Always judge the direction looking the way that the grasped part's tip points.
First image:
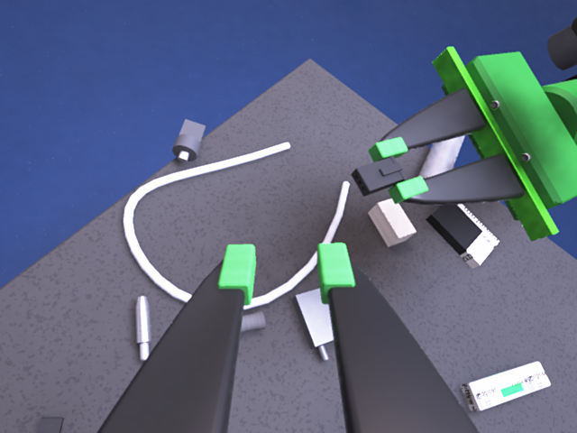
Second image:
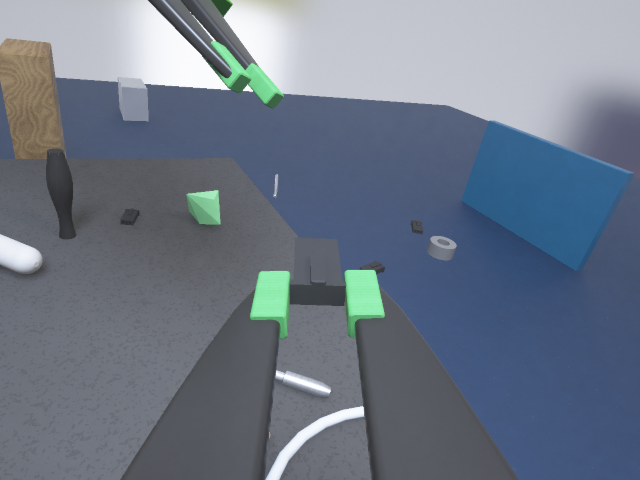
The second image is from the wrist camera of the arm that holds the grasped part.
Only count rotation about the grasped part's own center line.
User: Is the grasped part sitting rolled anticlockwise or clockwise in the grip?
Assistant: clockwise
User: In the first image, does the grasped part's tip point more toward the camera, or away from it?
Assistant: toward
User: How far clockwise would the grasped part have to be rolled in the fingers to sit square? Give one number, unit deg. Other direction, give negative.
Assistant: -4.3
